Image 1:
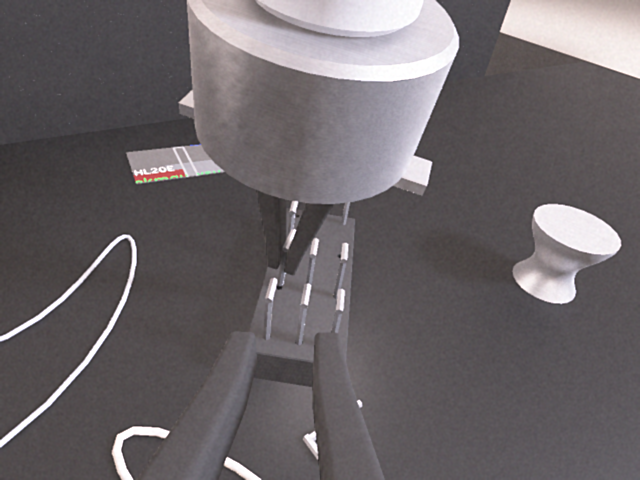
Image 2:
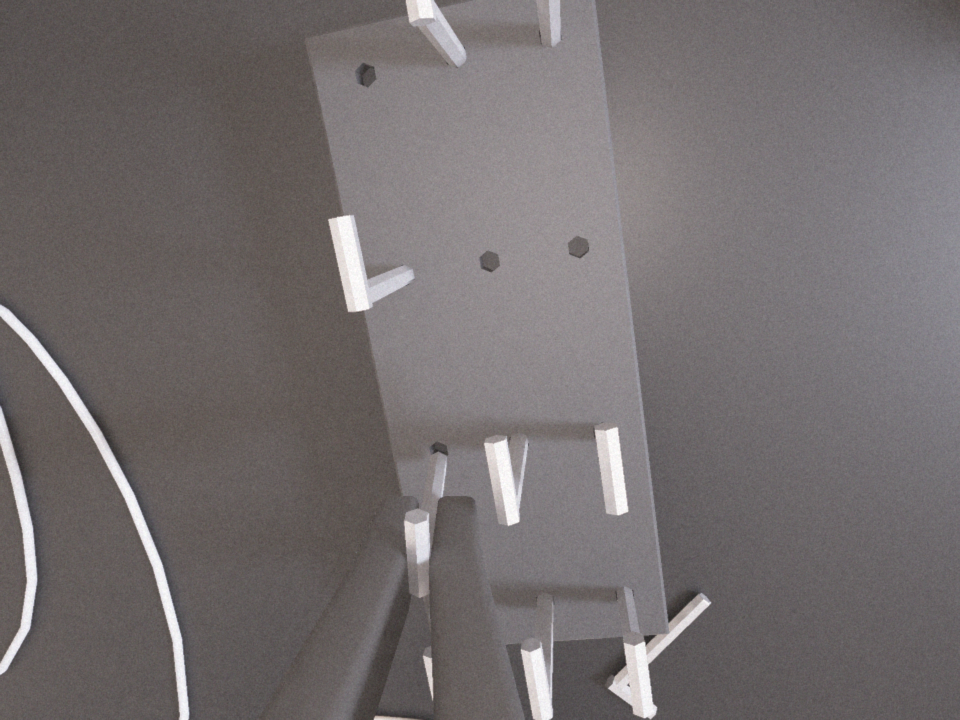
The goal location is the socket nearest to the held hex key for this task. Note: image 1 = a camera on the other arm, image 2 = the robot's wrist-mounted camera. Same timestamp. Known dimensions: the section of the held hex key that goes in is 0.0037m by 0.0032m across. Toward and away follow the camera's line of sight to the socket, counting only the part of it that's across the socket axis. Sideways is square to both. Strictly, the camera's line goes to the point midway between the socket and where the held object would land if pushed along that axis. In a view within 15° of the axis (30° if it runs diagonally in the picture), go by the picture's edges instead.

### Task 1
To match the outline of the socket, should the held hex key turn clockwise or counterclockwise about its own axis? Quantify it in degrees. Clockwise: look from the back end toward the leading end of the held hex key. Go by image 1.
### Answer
Counterclockwise, 10°
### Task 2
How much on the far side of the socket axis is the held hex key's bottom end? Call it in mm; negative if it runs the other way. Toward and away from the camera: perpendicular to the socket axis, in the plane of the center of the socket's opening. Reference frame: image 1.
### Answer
0
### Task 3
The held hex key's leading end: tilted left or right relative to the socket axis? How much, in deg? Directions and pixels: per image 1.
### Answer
Left, 3°
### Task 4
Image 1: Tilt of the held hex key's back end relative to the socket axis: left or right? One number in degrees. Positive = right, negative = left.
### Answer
3
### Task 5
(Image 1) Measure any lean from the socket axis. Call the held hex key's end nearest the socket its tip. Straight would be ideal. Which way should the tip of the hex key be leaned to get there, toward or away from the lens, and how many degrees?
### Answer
Toward the lens, 11°
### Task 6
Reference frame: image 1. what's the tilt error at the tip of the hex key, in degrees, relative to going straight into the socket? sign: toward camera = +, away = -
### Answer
-11°
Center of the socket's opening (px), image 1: [279, 287]
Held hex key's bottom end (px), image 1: [280, 283]
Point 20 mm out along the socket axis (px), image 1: [281, 261]
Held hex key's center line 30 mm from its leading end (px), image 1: [285, 251]
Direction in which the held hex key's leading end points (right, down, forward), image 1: [-0.17, 0.64, 0.75]
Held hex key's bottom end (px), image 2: [438, 459]
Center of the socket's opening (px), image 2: [438, 451]
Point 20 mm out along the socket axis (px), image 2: [417, 494]
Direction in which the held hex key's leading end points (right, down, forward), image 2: [0.02, -0.40, 0.91]
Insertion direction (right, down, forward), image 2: [0.12, -0.24, 0.96]
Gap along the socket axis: 3 mm
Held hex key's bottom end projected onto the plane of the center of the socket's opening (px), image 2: [441, 452]
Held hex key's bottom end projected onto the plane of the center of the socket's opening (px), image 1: [279, 288]
